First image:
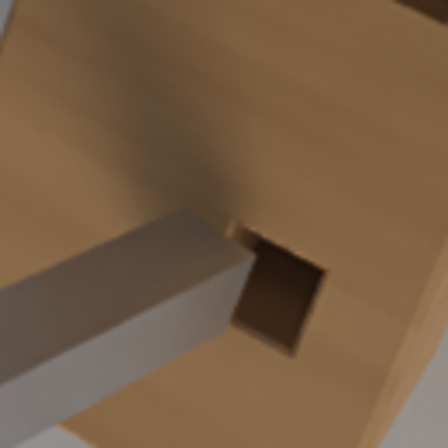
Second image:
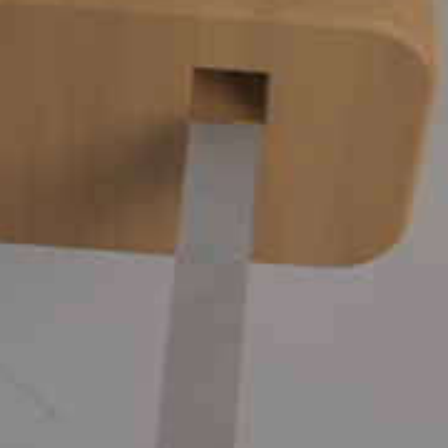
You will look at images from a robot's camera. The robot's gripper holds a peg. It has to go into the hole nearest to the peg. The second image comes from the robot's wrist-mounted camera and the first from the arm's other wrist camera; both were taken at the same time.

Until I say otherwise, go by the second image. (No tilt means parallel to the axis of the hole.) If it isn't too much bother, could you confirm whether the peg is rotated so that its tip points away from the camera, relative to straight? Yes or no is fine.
No
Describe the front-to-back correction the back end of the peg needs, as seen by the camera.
Leaning toward the camera
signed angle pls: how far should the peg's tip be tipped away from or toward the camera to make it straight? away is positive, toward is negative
+12°
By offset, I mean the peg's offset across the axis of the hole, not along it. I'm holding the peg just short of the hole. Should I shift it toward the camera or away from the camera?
I should shift it toward the camera.
